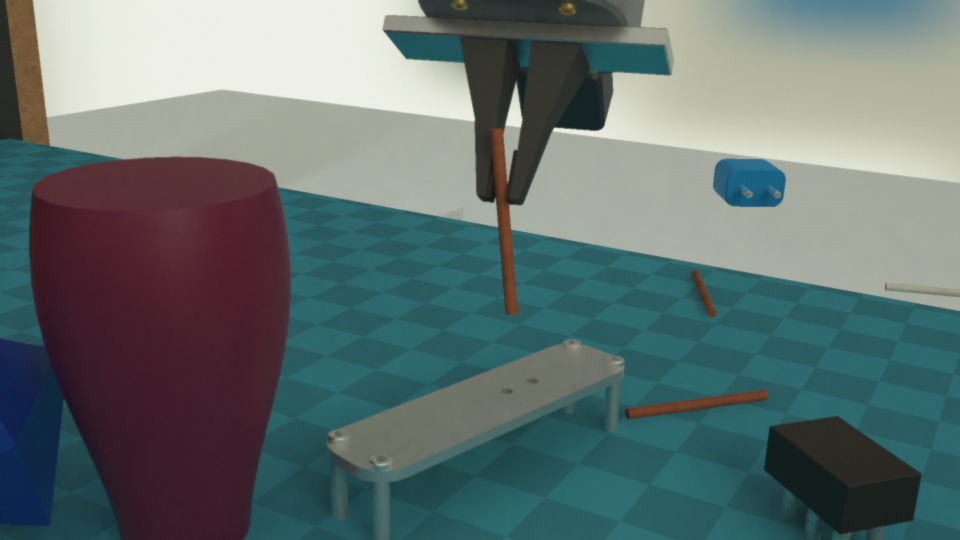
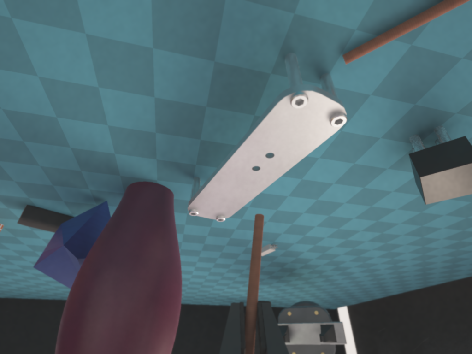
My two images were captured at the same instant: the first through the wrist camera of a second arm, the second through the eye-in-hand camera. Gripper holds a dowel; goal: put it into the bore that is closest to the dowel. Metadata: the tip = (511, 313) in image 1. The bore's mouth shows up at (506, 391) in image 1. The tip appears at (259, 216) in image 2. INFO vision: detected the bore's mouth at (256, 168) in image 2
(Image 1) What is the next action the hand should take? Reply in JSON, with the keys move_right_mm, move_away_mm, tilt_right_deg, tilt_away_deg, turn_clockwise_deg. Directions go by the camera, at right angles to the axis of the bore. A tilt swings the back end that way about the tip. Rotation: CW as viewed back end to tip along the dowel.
{"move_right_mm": -0.6, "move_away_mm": -1.3, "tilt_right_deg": 7, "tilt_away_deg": -4, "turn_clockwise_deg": 0}
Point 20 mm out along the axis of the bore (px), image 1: (508, 335)
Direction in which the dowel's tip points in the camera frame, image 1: [0.09, 0.97, 0.24]
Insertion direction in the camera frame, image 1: [-0.03, 0.95, 0.32]
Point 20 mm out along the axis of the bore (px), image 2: (258, 203)
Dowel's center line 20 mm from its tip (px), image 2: (255, 260)
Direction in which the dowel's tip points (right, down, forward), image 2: [0.13, -0.80, 0.59]
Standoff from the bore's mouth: 27 mm
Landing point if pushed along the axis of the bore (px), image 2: (256, 166)
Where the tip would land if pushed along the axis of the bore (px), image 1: (508, 389)
